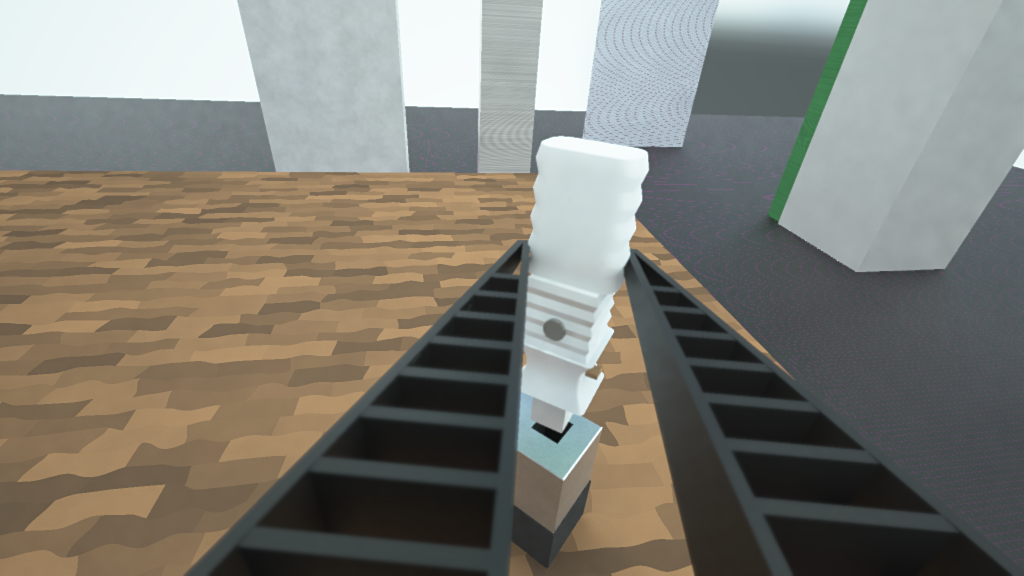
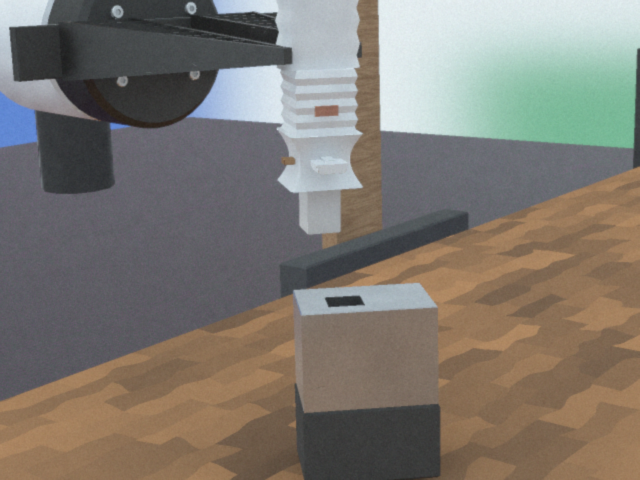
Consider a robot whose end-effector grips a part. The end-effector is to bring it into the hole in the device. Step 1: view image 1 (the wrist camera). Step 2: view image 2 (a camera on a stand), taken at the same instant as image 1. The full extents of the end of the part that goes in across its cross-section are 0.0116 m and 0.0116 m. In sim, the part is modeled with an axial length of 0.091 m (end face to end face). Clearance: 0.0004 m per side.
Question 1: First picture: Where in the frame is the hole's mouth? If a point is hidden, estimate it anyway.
(552, 426)
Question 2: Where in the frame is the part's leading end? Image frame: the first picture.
(552, 415)
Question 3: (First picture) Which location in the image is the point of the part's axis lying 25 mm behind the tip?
(561, 359)
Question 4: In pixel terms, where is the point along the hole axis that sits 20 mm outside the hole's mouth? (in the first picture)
(557, 389)
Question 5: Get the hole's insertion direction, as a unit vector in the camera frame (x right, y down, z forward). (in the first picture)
[-0.06, 0.85, 0.53]
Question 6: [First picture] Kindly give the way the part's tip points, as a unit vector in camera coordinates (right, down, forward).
[-0.07, 0.87, 0.50]
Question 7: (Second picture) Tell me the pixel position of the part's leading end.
(320, 229)
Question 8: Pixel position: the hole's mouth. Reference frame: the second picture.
(344, 301)
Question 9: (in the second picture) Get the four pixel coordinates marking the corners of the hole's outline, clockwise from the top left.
(324, 297), (359, 295), (365, 305), (328, 307)
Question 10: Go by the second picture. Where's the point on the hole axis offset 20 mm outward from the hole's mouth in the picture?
(343, 244)
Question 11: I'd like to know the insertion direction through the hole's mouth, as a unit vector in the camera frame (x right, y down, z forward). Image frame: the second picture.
[0.03, 0.97, 0.23]
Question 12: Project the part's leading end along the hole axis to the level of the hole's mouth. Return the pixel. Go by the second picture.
(321, 291)
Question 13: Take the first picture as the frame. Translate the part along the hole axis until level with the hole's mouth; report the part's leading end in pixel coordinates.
(546, 457)
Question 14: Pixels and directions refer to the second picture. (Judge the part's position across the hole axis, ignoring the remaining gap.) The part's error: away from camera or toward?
Away from the camera.
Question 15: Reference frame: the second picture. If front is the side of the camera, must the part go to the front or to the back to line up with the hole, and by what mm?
To the front, 13 mm.
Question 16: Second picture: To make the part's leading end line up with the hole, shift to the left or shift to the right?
right
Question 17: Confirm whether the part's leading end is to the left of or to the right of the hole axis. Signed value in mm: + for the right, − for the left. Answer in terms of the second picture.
-8
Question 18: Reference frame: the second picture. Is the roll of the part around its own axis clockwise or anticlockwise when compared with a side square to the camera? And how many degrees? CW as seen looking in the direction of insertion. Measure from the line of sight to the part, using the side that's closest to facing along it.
15 degrees anticlockwise
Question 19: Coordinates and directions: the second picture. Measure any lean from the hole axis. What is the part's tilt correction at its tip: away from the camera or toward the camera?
The tip needs 2° toward the camera.
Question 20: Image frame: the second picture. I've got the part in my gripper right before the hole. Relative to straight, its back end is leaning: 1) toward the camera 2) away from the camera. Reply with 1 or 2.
1
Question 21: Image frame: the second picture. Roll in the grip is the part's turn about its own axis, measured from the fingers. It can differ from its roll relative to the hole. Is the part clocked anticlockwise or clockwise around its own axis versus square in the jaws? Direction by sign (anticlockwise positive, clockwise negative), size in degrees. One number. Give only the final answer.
-24
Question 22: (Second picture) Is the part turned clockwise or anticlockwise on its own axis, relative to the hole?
anticlockwise
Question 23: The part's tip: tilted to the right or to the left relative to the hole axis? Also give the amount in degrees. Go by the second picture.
1 degree left
